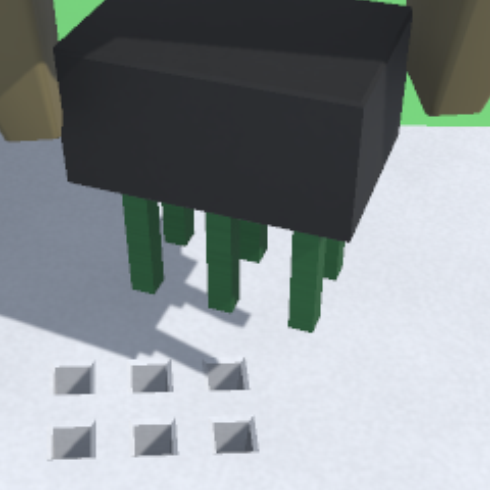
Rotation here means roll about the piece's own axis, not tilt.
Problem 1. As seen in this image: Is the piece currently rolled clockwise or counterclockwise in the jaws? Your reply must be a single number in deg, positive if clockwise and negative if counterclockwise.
26
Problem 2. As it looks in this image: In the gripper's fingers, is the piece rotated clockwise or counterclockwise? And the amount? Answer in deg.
26° clockwise
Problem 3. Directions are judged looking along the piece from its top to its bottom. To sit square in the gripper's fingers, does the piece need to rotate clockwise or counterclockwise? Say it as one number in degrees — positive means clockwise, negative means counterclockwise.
-26
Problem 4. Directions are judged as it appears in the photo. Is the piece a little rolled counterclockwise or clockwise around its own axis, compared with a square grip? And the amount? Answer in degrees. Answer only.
26° clockwise
